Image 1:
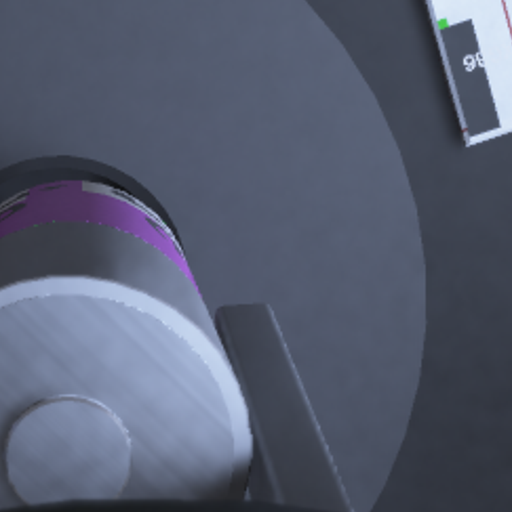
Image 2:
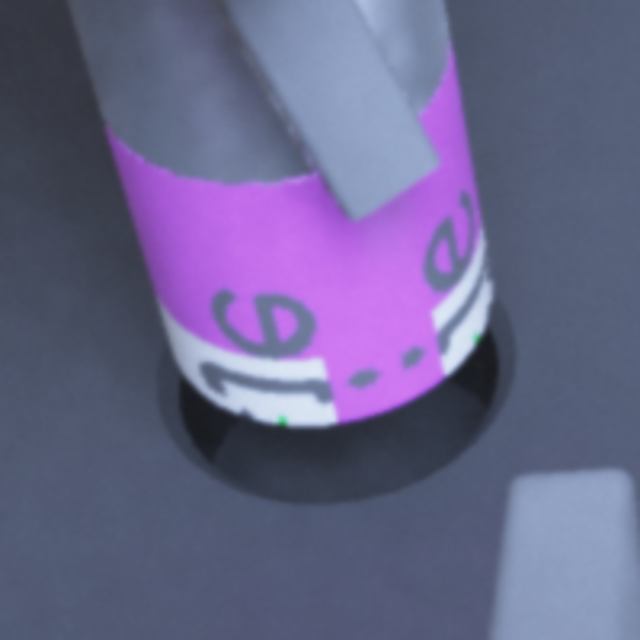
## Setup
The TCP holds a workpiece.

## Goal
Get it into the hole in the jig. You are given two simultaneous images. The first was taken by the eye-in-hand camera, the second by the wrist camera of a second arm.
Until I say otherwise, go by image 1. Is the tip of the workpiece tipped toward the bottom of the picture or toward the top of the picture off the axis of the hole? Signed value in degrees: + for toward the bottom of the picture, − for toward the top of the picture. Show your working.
Tip at (72, 297)
50 mm back along its center line: (69, 414)
If it were straight, that would be at (83, 404)
The difference has a component of 9.9 px toward the bottom of the picture
At about 9.67 px/mm, that's 9.9 / 9.67 = 1.0 mm
Its back end leans asin(1.0 / 50) = 1° that way, so its tip points toward the top of the picture
Answer: -1
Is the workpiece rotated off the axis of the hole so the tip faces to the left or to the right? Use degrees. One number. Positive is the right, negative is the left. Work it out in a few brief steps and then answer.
Tip at (72, 297)
50 mm back along its center line: (69, 414)
If it were straight, that would be at (83, 404)
The difference has a component of 14.1 px to the left
At about 10.13 px/mm, that's 14.1 / 10.13 = 1.4 mm
Its back end leans asin(1.4 / 50) = 2° that way, so its tip points to the right
Answer: 2
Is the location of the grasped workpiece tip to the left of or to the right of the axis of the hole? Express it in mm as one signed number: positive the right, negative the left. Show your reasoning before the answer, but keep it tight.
Tip at (72, 297), hole at (59, 282)
Gap along the axis ≈ 10.5 mm
Pushed straight in, it lands at (70, 282)
Its miss has a component of 11.3 px to the right
Scale that way ≈ 6.76 px/mm
Offset = 11.3 / 6.76 = 1.7 mm
Answer: 1.7
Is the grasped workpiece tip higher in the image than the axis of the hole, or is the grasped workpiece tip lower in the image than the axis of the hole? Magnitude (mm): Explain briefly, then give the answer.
Tip at (72, 297), hole at (59, 282)
Gap along the axis ≈ 10.5 mm
Pushed straight in, it lands at (70, 282)
Its miss has a component of 0.9 px toward the top of the picture
Scale that way ≈ 6.59 px/mm
Offset = 0.9 / 6.59 = 0.1 mm
Answer: higher, 0.1 mm
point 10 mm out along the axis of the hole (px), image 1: (60, 297)
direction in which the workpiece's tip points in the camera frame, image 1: [0.04, -0.21, 0.98]
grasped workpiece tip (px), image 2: (331, 305)
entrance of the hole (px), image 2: (336, 363)
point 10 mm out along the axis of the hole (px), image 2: (324, 299)
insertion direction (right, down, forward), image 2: [0.02, 0.67, 0.74]
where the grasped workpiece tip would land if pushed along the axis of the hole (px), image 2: (344, 373)
